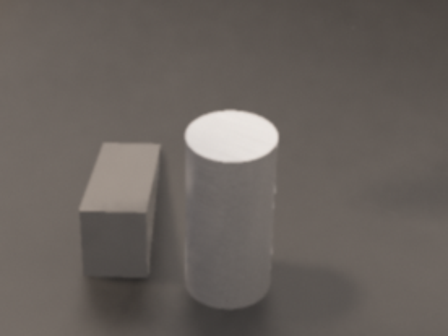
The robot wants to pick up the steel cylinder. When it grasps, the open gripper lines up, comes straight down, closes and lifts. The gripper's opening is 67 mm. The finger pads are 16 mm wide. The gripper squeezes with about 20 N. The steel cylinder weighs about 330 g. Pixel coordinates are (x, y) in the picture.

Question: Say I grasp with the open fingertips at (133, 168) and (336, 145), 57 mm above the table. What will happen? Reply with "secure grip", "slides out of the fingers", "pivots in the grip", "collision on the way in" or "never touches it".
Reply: secure grip
